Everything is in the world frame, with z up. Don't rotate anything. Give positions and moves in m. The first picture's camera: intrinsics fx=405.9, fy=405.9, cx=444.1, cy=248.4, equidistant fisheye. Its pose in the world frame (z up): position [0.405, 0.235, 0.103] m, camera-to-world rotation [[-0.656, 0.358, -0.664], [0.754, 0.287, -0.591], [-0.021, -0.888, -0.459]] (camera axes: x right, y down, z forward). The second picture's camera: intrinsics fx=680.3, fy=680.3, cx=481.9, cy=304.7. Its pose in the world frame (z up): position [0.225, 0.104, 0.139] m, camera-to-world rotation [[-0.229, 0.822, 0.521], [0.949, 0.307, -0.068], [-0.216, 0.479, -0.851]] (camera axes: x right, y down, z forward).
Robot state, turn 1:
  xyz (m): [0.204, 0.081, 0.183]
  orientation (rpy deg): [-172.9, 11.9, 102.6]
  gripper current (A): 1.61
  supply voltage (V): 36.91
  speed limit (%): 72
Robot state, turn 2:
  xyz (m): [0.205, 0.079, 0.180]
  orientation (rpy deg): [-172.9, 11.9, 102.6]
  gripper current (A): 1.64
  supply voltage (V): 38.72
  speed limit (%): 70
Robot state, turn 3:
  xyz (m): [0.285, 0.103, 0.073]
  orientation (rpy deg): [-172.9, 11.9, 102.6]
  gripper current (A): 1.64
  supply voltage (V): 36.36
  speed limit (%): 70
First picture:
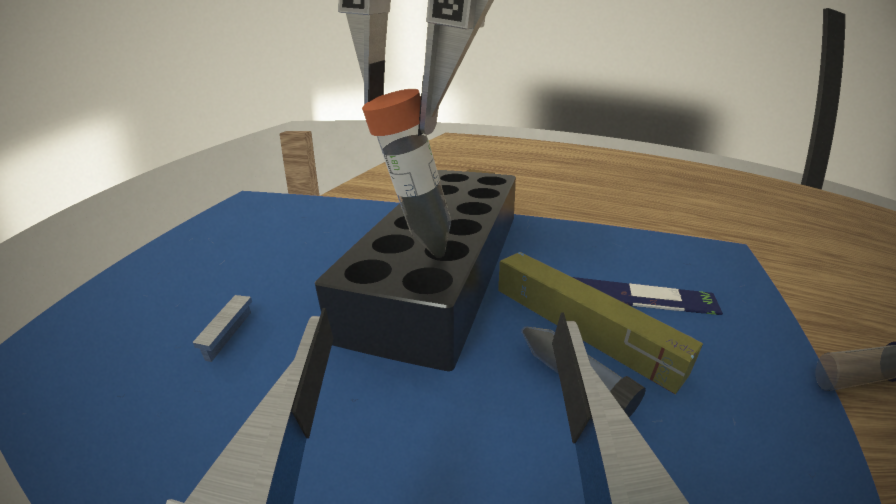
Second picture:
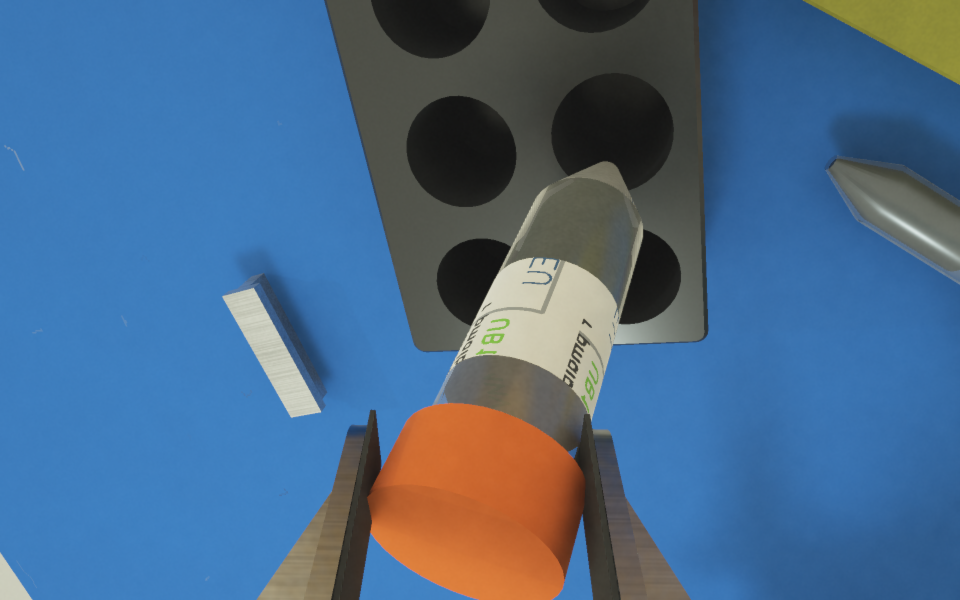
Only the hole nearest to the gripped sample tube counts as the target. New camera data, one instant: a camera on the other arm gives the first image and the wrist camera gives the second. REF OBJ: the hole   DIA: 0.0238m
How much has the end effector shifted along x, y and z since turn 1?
[0.081, 0.022, -0.110]
